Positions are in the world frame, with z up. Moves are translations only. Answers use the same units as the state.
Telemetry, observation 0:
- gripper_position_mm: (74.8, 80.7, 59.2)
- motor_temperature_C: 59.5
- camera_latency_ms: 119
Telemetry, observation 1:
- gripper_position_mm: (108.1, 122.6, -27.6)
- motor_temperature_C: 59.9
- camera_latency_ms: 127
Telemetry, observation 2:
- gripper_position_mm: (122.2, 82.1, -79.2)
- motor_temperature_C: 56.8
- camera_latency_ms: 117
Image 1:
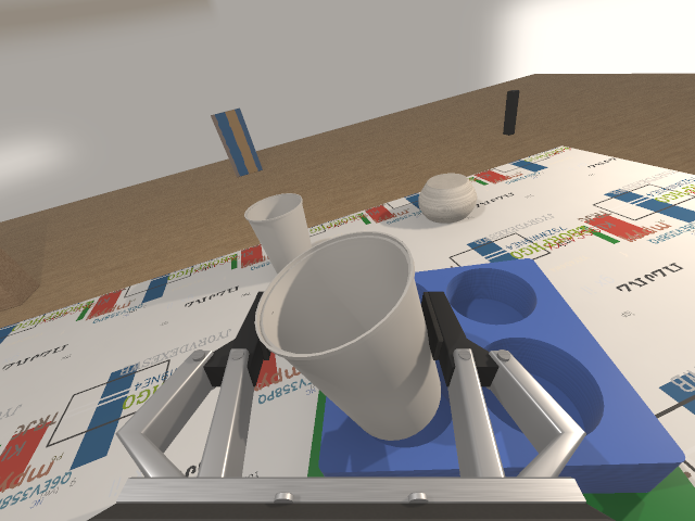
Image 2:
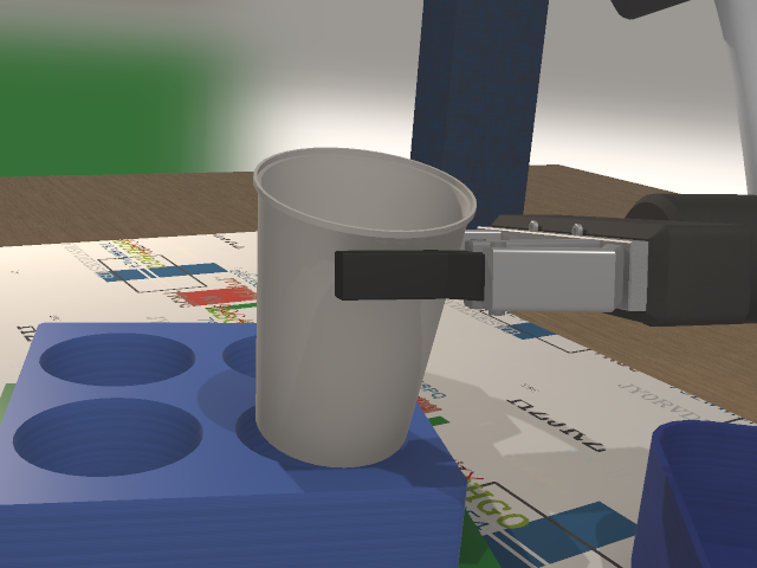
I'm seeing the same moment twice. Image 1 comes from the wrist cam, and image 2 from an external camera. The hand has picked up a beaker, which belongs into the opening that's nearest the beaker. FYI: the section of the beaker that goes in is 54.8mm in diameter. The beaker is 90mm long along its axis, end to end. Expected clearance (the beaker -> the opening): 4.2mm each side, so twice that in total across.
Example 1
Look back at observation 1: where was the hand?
(108.1, 122.6, -27.6)

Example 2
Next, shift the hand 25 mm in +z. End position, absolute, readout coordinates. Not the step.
(122.2, 82.1, -54.2)

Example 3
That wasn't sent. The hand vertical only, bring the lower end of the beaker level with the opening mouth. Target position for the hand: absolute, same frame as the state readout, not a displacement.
(122.2, 82.1, -84.6)

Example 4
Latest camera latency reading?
117 ms
